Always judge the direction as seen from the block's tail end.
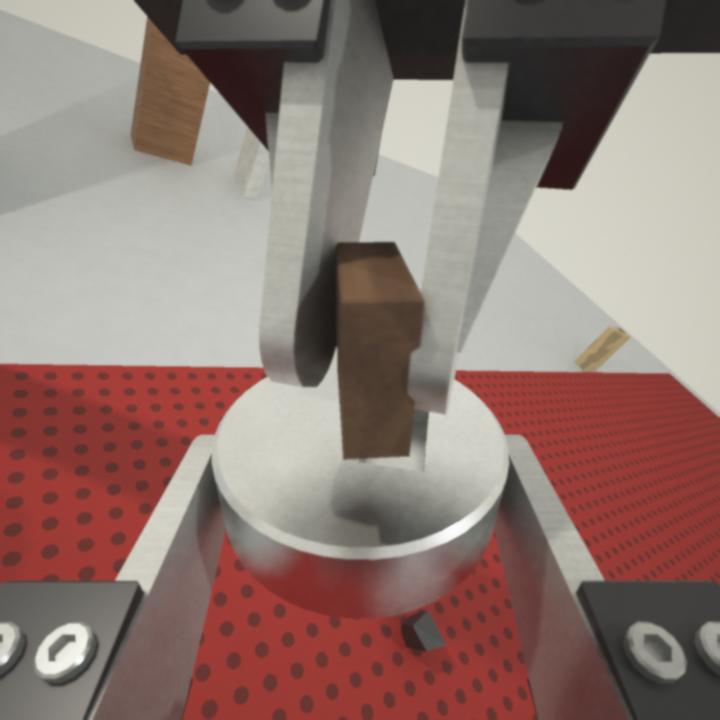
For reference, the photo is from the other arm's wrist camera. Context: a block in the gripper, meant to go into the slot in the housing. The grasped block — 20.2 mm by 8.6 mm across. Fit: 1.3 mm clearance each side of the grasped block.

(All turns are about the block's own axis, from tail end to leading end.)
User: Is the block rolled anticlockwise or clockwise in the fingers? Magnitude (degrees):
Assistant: 21.2 degrees anticlockwise

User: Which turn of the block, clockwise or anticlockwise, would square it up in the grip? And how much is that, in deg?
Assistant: 21.2 degrees clockwise
